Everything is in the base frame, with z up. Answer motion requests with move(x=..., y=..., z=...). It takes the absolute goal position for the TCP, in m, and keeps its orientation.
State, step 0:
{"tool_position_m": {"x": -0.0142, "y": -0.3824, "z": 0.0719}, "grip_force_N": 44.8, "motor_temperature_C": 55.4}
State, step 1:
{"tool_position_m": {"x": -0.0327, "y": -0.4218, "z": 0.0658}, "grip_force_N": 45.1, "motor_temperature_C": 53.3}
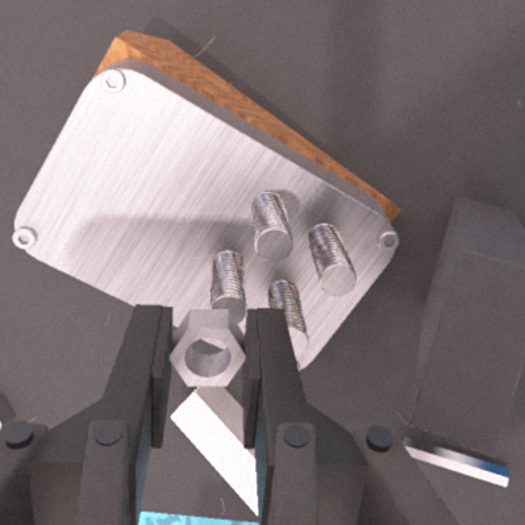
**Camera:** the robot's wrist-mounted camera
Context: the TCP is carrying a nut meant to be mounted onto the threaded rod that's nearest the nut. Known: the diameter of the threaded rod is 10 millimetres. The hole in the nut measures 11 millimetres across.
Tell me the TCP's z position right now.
0.0658
